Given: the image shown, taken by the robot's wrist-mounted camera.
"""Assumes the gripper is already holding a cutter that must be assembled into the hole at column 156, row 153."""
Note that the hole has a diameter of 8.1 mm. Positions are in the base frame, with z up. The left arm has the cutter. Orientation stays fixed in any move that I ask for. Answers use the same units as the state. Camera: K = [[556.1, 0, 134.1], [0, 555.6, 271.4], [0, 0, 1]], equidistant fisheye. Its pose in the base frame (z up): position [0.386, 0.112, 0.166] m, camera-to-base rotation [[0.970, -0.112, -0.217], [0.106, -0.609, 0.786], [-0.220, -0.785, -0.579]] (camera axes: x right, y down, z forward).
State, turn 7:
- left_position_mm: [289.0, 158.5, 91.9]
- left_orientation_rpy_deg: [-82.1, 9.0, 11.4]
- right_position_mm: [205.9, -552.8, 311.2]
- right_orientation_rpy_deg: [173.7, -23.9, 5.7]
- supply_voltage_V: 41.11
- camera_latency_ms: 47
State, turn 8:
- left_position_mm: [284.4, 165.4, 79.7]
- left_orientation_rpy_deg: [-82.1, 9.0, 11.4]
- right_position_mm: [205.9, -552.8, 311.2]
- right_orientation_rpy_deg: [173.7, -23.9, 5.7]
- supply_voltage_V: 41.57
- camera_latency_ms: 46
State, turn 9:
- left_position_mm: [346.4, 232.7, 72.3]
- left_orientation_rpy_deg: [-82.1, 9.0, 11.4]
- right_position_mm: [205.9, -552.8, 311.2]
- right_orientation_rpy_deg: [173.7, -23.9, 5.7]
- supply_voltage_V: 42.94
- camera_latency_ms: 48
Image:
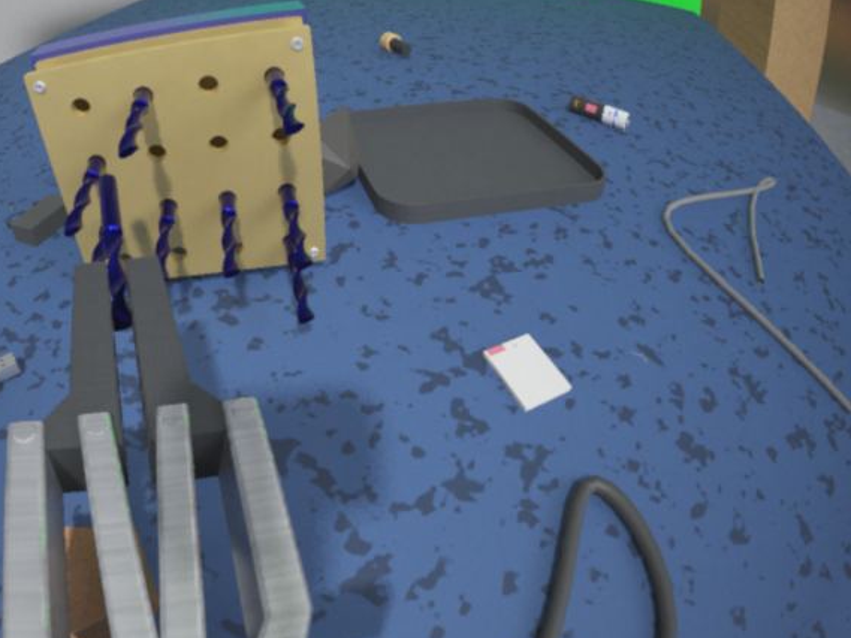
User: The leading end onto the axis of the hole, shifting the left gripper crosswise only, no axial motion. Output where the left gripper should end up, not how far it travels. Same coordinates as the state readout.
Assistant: [361.0, 232.7, 65.7]

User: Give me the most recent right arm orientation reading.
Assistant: [173.7, -23.9, 5.7]

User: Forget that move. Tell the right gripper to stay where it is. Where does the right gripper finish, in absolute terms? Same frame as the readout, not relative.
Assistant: [205.9, -552.8, 311.2]
